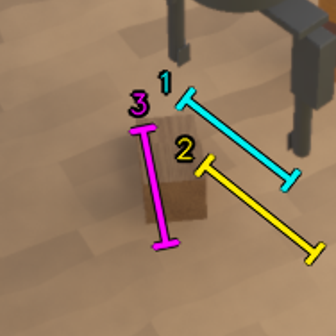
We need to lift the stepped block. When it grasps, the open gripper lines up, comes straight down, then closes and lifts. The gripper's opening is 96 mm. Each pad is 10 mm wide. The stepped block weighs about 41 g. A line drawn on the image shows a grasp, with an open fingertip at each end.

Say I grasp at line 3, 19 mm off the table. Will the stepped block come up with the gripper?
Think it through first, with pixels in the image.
Open fingertips: [143, 129] and [166, 244]
Way in: clear.
The fingers overlap it by 18 mm from their tips.
Width at the pads: 32 mm
Once gripped, the pads press on it head-on.
Weight: about 41 g
Center of mass: [171, 170], 18 mm horizontally from the middle of where it's gripped
The pads can hold that.
Answer: Yes.
